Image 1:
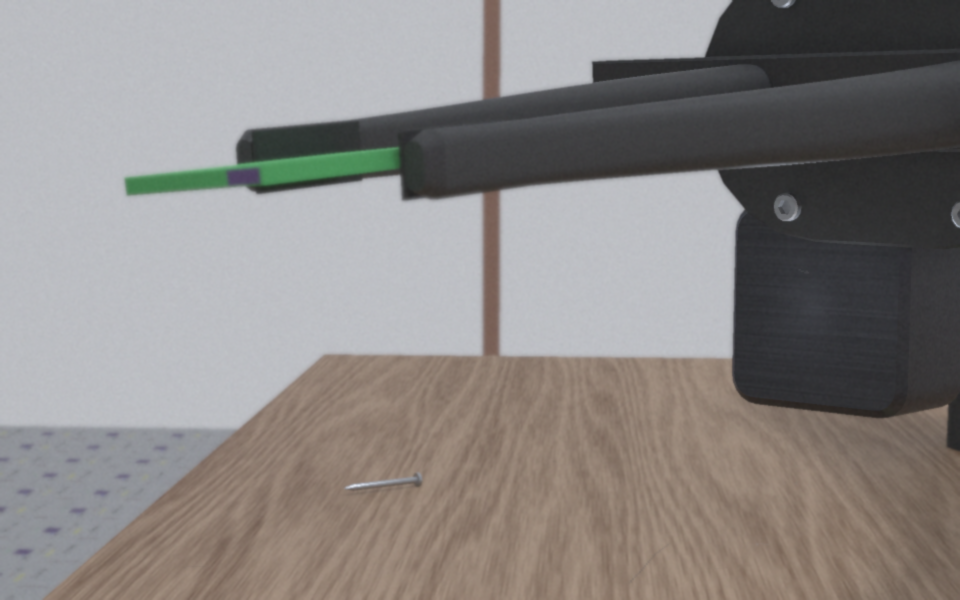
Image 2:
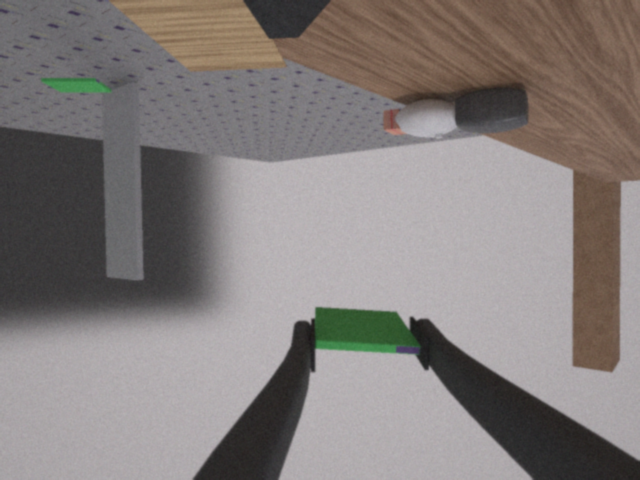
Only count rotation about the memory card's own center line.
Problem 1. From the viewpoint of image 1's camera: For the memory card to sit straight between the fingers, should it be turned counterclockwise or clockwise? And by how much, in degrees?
Clockwise, 4°
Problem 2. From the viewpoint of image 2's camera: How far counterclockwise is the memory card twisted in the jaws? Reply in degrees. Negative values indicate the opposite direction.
-4
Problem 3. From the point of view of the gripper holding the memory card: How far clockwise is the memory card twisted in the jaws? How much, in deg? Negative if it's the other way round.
4
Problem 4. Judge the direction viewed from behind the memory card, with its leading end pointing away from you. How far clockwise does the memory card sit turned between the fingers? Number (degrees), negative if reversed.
4
